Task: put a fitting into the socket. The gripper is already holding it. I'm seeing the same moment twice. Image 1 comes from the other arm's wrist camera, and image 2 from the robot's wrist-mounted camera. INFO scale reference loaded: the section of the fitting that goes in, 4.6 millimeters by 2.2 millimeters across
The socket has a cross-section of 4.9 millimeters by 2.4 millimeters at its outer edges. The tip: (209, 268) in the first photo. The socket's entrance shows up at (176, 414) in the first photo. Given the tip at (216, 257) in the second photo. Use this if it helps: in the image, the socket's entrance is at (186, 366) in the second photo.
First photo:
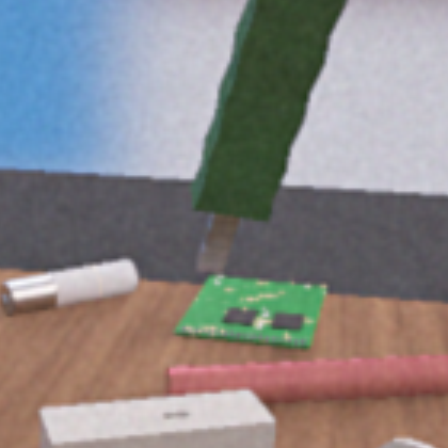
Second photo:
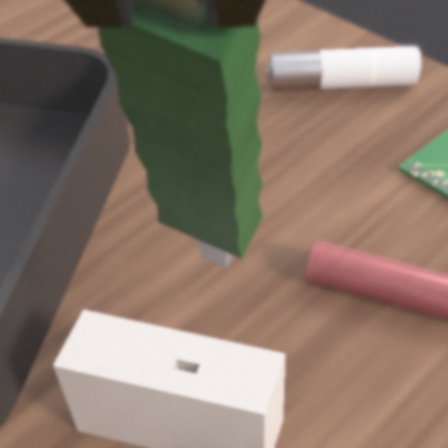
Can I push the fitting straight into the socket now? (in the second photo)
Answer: No. Swing the fitting's top 3.0° right and 22.8° away from the camera, pivoting on its tip. Turn it 9.6° counterclockwise, as seen from its top. Shift the fitting 7.2 mm left and 0.8 mm toward the camera. Then guide it straight in.
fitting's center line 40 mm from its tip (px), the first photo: (274, 63)
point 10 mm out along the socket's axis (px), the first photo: (177, 364)
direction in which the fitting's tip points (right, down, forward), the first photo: [-0.22, 0.73, 0.65]
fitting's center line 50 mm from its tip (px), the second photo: (183, 56)
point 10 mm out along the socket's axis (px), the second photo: (181, 332)
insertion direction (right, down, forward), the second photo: [-0.01, 0.57, 0.82]
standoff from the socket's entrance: 26.6 mm
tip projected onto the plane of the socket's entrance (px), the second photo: (224, 359)
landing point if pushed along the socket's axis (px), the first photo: (203, 403)
